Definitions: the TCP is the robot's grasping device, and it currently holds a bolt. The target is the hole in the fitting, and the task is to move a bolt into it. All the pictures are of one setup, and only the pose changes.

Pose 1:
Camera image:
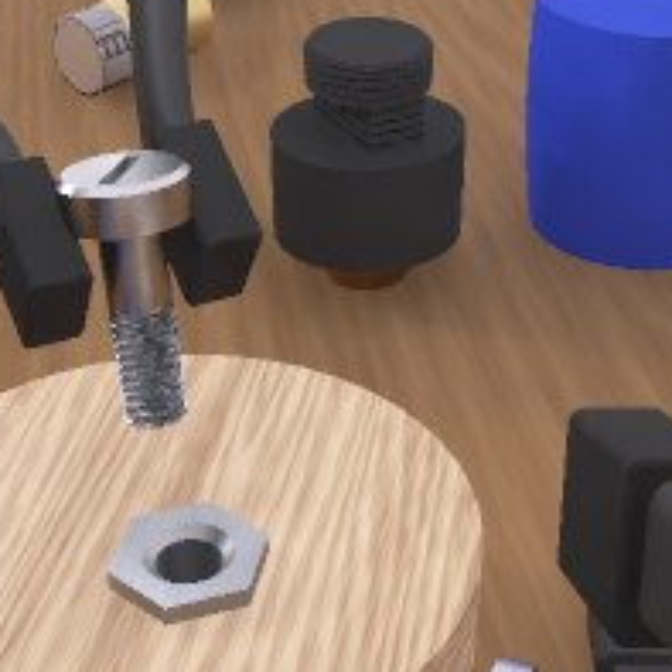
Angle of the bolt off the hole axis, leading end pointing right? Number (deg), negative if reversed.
2
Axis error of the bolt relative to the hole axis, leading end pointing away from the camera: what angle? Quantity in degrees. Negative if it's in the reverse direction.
-9
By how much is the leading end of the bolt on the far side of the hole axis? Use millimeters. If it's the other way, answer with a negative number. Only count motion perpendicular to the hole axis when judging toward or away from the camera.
6.8
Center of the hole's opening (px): [188, 552]
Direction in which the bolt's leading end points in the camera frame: [0.10, 0.85, 0.52]
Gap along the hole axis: 22.0 mm

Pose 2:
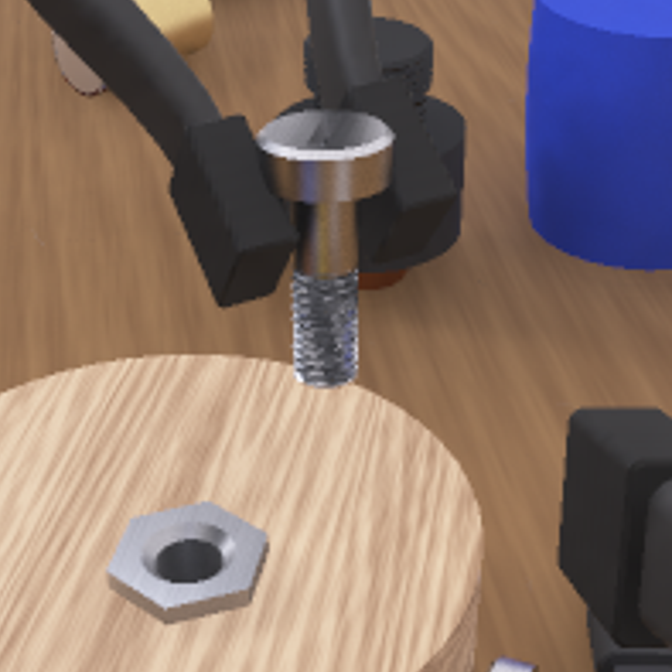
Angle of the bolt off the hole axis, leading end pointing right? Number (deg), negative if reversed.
-1
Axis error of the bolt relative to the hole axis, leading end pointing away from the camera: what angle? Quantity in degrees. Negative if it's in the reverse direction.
-5
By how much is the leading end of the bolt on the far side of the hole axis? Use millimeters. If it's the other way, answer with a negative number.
11.4
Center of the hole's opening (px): [188, 552]
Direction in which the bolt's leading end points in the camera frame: [0.04, 0.82, 0.57]
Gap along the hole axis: 24.4 mm

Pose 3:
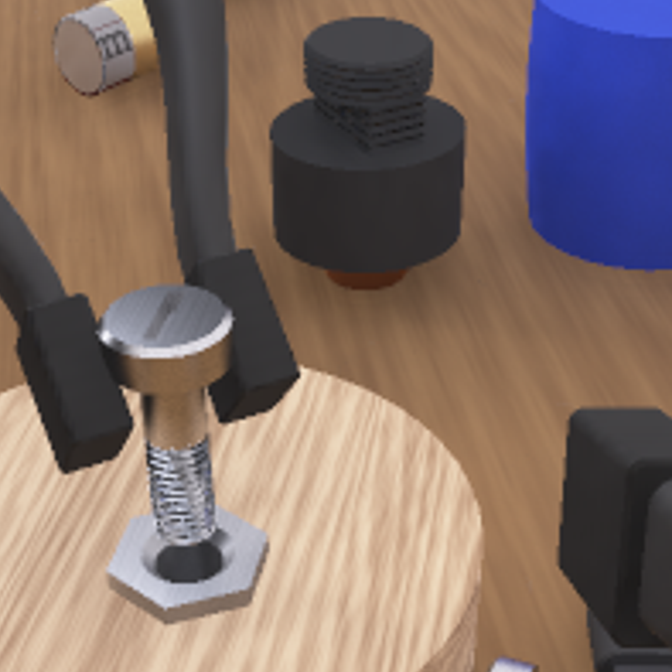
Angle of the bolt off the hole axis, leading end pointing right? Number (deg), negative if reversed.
0
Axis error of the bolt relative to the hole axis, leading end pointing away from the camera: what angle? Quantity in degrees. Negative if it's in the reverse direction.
0
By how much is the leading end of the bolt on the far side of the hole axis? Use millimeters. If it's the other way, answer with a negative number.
0.0
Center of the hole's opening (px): [188, 552]
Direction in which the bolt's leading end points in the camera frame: [0.06, 0.76, 0.65]
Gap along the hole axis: 5.3 mm

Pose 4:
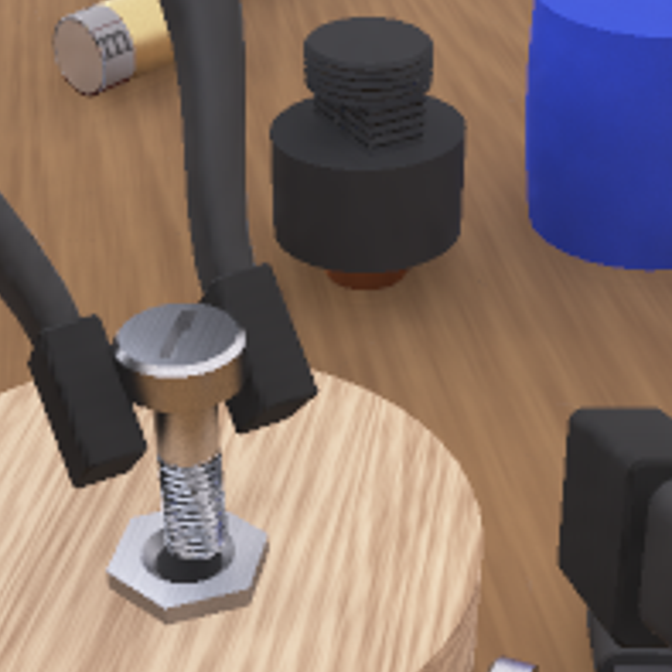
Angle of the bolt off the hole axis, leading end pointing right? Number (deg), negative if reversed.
0
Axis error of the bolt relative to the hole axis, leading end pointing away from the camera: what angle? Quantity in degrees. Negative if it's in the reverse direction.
0
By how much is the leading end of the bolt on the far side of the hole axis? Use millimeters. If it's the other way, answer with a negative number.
0.0
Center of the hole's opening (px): [188, 552]
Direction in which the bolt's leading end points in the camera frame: [0.06, 0.76, 0.65]
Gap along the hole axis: 2.0 mm

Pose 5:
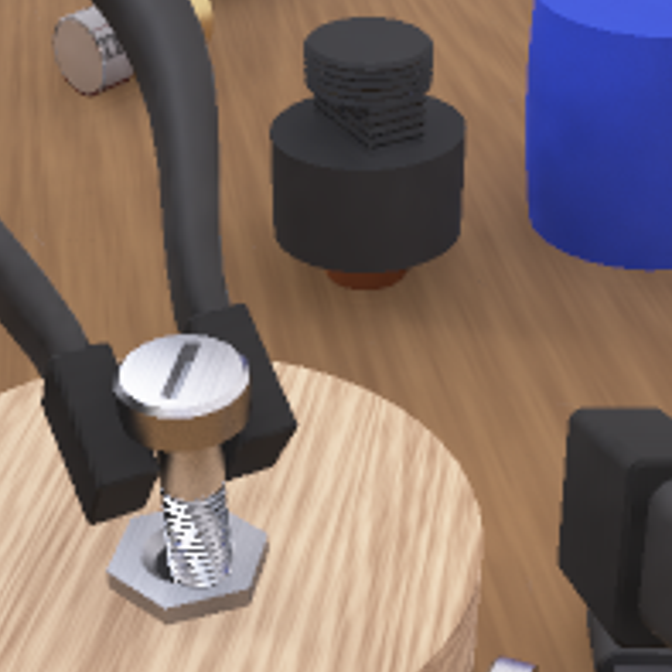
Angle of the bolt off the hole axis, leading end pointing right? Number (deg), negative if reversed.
0
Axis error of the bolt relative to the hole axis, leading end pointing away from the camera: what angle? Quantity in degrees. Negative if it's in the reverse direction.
3
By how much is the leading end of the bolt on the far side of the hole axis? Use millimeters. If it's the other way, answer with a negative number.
-4.6
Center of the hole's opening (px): [188, 552]
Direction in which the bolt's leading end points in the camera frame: [0.06, 0.73, 0.69]
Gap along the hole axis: 0.4 mm

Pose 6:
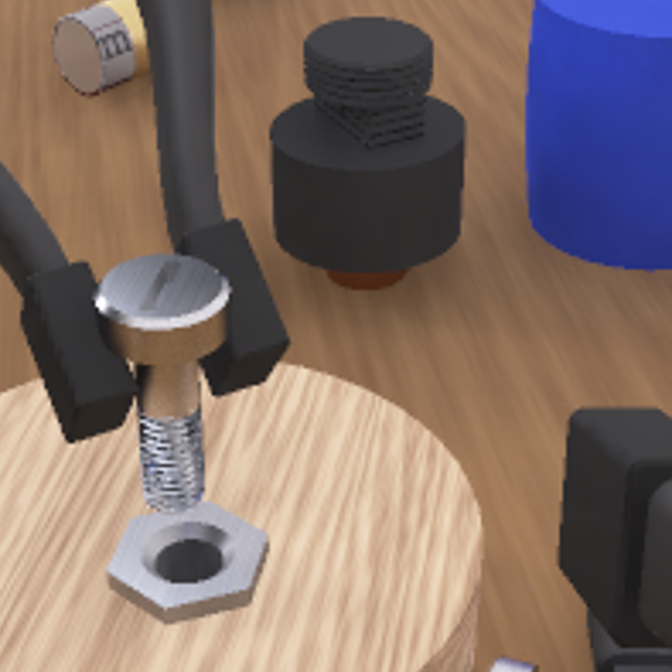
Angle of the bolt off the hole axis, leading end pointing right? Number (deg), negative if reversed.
-2
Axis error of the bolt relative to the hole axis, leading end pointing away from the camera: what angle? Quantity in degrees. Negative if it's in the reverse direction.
2
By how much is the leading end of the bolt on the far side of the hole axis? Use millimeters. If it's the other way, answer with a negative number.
4.2
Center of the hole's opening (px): [188, 552]
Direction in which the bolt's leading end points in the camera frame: [0.02, 0.74, 0.67]
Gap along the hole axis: 8.5 mm

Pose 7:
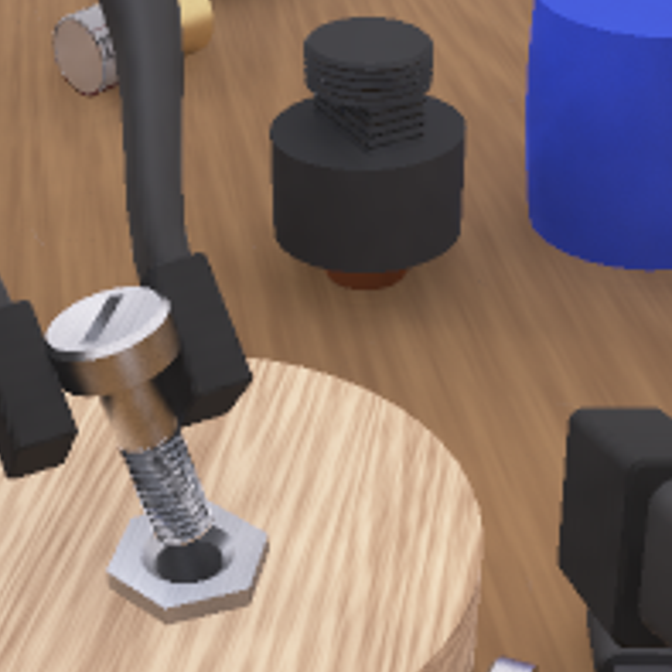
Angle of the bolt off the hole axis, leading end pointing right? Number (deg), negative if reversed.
13
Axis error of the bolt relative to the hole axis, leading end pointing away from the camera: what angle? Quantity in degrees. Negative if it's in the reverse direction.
-4
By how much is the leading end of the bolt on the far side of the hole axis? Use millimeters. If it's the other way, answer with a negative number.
0.1
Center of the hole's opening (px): [188, 552]
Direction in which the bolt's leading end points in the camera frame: [0.28, 0.76, 0.58]
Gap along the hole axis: 5.1 mm
